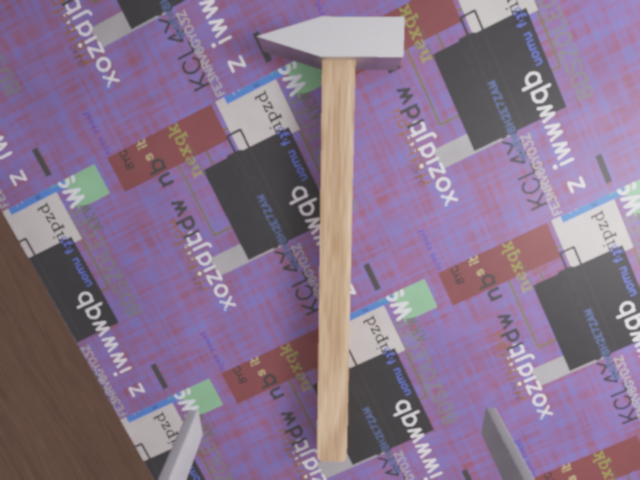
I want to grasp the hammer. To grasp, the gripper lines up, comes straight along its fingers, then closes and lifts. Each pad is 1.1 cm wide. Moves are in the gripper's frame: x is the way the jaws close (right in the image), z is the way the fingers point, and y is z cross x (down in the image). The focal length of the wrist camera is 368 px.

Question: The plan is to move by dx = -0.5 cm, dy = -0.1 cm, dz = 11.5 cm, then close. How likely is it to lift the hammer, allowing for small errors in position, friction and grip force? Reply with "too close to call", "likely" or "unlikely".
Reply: too close to call

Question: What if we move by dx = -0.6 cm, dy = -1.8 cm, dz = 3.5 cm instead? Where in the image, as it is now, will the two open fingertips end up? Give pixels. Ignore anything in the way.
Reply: [207, 317] and [439, 315]

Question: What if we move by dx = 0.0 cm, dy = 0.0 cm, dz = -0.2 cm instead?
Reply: [198, 427] and [485, 425]

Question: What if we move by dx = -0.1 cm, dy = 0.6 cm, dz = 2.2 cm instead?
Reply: [217, 388] and [456, 386]

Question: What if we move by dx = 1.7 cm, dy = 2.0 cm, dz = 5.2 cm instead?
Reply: [275, 364] and [469, 363]
